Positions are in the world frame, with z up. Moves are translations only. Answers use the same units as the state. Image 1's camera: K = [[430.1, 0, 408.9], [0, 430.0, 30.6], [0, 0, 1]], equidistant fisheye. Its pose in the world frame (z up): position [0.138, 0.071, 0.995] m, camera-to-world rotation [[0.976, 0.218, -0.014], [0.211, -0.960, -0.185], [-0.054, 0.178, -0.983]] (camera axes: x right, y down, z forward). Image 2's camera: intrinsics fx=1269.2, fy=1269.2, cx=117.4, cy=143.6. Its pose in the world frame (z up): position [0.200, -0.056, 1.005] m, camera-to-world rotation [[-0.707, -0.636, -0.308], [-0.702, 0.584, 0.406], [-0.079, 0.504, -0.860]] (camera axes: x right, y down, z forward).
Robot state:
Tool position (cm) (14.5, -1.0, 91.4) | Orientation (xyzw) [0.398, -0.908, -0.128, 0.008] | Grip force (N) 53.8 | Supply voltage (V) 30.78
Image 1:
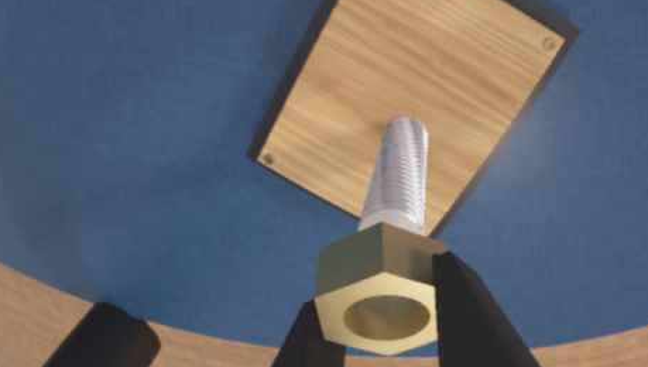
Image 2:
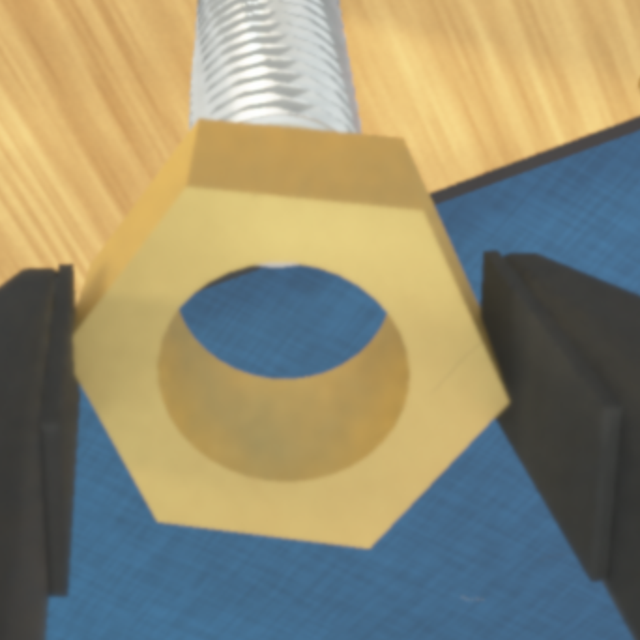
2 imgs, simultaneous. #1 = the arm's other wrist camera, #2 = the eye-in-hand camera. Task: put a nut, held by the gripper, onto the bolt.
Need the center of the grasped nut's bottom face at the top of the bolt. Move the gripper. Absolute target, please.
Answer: (14.5, -1.0, 89.8)

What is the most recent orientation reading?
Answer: [0.398, -0.908, -0.128, 0.008]
